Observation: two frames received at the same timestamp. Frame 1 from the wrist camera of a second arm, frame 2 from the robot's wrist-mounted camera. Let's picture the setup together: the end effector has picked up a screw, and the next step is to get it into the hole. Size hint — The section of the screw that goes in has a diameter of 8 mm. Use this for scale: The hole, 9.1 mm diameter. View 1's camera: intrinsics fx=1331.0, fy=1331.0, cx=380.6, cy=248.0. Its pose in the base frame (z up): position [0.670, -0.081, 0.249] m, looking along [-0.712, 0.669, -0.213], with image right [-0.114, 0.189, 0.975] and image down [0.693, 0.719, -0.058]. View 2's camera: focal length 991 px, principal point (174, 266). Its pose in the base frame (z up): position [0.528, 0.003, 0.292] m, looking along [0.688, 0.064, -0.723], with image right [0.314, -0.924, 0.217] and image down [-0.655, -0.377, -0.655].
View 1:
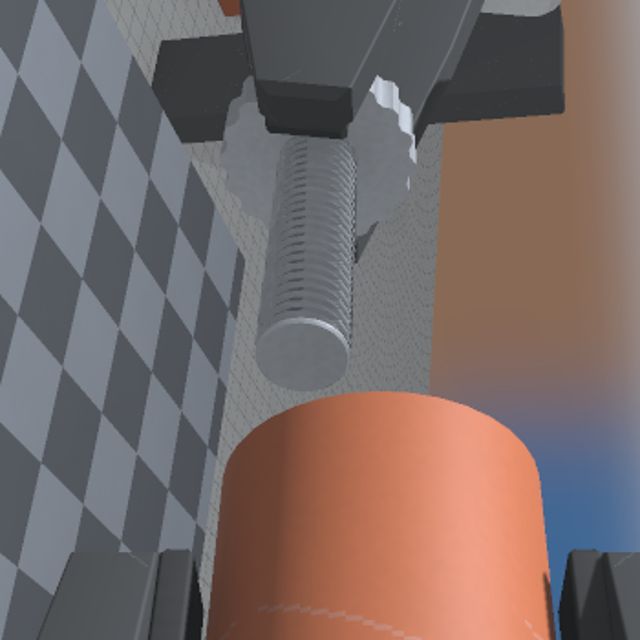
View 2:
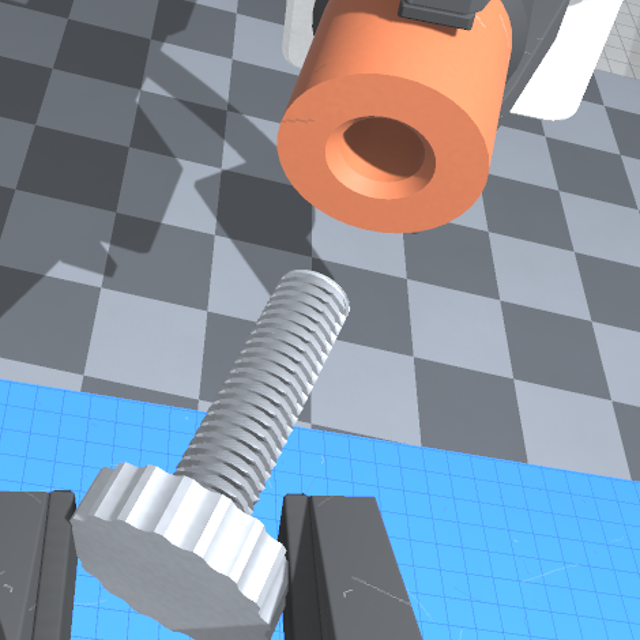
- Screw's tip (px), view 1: (302, 357)
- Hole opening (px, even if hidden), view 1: (381, 492)
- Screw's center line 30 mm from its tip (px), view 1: (318, 157)
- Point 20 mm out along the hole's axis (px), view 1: (381, 289)
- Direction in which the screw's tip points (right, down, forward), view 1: [0.00, 0.59, -0.81]
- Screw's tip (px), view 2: (314, 295)
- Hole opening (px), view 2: (379, 159)
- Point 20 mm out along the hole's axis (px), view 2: (338, 300)
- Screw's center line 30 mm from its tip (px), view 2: (186, 542)
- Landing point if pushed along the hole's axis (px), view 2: (345, 194)
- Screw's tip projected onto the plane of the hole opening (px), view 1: (293, 515)
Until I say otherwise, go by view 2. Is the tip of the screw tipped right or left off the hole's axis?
Right
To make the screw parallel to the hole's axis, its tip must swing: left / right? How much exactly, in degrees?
Left, 8°
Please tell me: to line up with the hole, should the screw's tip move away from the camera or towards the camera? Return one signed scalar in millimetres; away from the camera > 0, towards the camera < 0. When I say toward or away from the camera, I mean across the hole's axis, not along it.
-6.5
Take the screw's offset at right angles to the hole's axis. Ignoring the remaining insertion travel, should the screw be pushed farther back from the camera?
No.
